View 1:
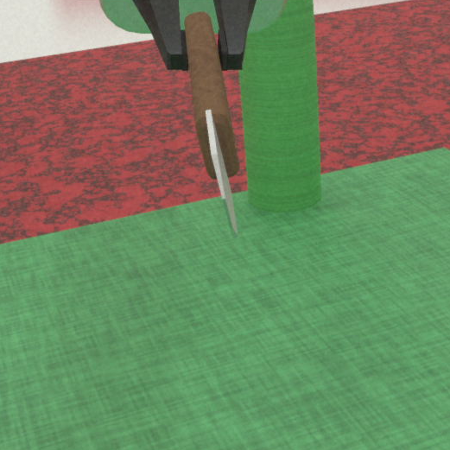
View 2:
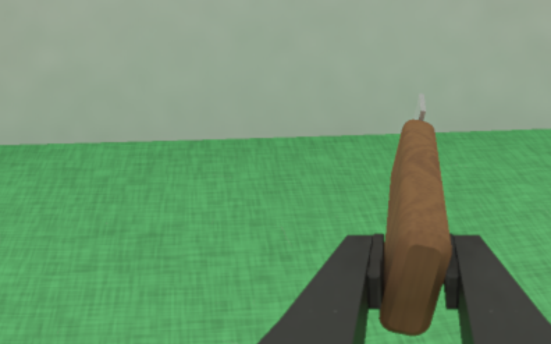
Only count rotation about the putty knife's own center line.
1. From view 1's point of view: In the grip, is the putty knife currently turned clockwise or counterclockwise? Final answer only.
counterclockwise
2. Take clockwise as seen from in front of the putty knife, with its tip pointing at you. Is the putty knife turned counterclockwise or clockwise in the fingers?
counterclockwise
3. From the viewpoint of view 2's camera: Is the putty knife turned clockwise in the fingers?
yes
